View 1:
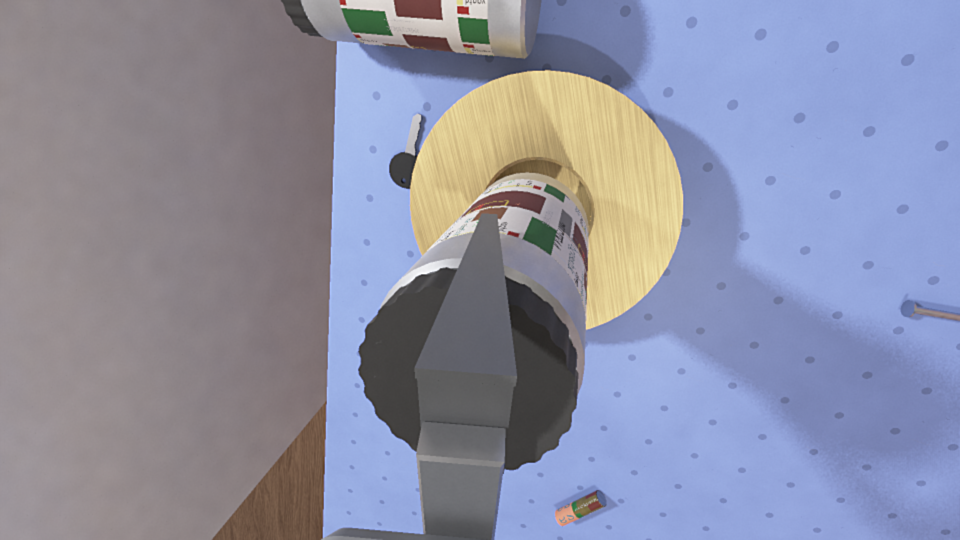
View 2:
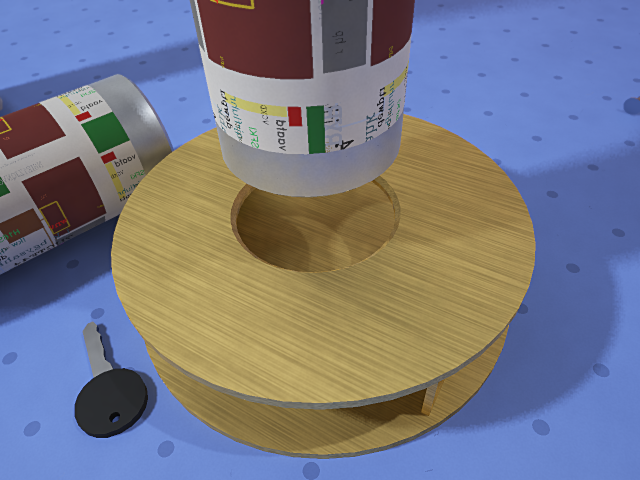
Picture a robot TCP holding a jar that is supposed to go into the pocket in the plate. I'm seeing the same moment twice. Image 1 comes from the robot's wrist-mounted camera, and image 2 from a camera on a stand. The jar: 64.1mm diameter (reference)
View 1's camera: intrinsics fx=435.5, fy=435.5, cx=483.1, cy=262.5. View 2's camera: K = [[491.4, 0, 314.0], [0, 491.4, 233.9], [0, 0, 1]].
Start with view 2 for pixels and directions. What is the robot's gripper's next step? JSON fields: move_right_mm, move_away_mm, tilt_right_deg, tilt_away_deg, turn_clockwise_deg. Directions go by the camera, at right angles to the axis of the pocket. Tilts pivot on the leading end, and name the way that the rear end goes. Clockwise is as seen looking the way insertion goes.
{"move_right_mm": 0.3, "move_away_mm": 0.2, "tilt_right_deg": 0, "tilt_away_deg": 0, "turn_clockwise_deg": 0}
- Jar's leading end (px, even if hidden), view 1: (528, 230)
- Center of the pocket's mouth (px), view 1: (536, 214)
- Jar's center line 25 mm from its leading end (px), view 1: (521, 246)
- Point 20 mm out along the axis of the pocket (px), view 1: (531, 224)
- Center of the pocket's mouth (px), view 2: (315, 208)
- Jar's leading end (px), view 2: (310, 143)
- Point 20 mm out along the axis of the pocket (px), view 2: (313, 169)
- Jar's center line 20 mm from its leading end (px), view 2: (308, 93)
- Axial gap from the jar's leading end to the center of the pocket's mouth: 31.9 mm
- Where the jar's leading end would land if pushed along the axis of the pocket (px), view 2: (314, 208)
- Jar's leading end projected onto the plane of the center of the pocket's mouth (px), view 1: (535, 214)
